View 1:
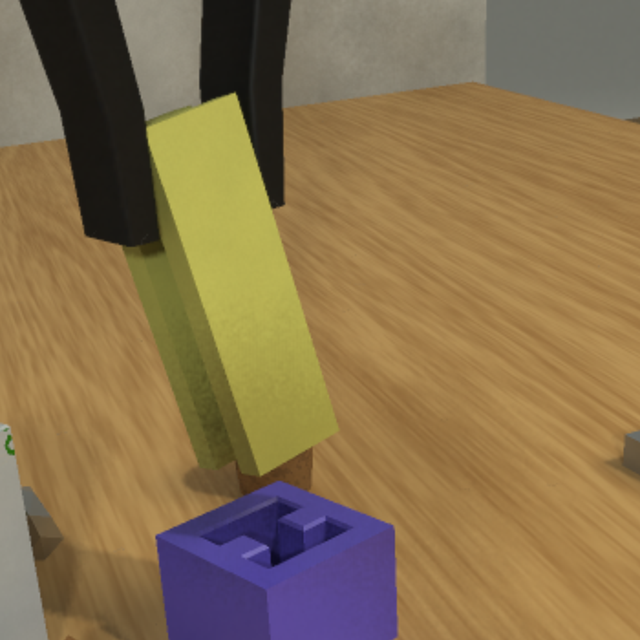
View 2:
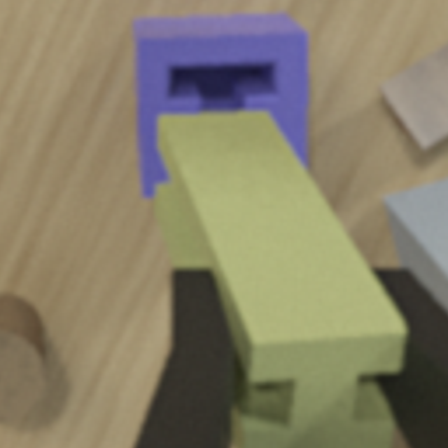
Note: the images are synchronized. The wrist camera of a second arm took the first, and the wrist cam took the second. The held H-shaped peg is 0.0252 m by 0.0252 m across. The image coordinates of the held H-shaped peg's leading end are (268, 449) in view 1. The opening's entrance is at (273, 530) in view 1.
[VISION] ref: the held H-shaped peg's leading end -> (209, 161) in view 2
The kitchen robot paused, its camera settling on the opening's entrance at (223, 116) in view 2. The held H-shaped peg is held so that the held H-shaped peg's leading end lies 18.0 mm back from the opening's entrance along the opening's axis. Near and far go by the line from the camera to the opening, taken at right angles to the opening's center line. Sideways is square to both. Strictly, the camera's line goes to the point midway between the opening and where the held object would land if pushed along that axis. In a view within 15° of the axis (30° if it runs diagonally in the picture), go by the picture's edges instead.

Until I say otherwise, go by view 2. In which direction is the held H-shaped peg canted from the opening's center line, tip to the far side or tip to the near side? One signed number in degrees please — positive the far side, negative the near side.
-14

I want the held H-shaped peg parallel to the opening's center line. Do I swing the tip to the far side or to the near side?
Far side

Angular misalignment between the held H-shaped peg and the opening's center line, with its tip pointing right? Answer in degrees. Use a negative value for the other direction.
-2

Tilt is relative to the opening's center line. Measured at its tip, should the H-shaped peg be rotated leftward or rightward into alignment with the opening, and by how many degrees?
Rightward, 2°

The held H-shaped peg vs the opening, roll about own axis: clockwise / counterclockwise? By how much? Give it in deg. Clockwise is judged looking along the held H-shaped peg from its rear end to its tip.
2° clockwise

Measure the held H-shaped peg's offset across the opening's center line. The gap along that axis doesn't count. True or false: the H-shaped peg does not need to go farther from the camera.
True

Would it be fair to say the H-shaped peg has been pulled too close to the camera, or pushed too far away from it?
pushed
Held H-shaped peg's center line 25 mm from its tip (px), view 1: (236, 353)
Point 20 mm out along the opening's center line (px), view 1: (267, 455)
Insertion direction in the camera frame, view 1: [0.10, 0.89, 0.45]
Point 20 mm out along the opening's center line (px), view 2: (234, 138)
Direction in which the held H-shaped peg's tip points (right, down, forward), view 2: [-0.13, -0.40, 0.91]
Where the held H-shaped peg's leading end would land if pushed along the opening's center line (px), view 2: (201, 140)
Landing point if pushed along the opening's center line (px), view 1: (273, 515)
